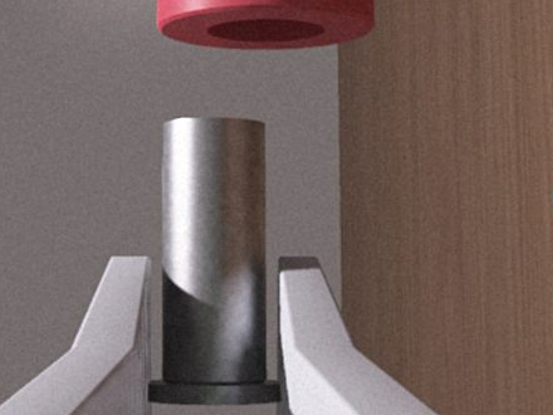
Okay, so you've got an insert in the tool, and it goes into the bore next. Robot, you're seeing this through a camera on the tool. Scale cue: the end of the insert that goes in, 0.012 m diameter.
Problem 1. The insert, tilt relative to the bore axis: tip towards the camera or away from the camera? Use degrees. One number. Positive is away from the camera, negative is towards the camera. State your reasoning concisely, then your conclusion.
If it were straight, the insert would be seen about 83° from end-on
It's seen about 83° from end-on
Its rear end leans 83 - 83 = 0°
=> 0
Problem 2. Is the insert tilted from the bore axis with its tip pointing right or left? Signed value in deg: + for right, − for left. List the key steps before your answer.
Tip at (214, 124)
30 mm back along its center line: (214, 385)
If it were straight, that would be at (214, 385)
The difference has a component of 0.0 px right
At about 8.76 px/mm, that's 0.0 / 8.76 = 0.0 mm
Its rear end leans asin(0.0 / 30) = 0° that way
=> 0
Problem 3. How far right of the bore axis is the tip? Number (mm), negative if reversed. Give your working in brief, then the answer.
Tip at (214, 124), bore at (265, 30)
Gap along the axis ≈ 9.4 mm
Pushed straight in, it lands at (214, 45)
Its miss has a component of 51.6 px left
Scale that way ≈ 8.67 px/mm
Offset = 51.6 / 8.67 = 6.0 mm
=> -6.0
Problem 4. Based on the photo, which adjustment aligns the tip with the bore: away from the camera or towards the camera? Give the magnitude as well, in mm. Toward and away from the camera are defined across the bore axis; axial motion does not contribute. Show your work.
Tip at (214, 124), bore at (265, 30)
Gap along the axis ≈ 9.4 mm
Pushed straight in, it lands at (214, 45)
Its miss has a component of 14.7 px away from the camera
Scale that way ≈ 1.63 px/mm
Offset = 14.7 / 1.63 = 9.0 mm
=> 9.0 mm towards
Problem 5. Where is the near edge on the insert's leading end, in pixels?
(213, 117)
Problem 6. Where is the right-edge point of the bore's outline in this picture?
(325, 30)
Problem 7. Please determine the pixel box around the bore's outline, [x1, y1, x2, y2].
[207, 19, 325, 41]
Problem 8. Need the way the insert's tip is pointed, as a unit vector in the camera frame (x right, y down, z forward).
[0.00, -0.99, 0.16]
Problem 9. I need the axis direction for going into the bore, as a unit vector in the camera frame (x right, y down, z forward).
[0.00, -0.99, 0.16]
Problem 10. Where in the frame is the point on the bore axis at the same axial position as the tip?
(266, 113)
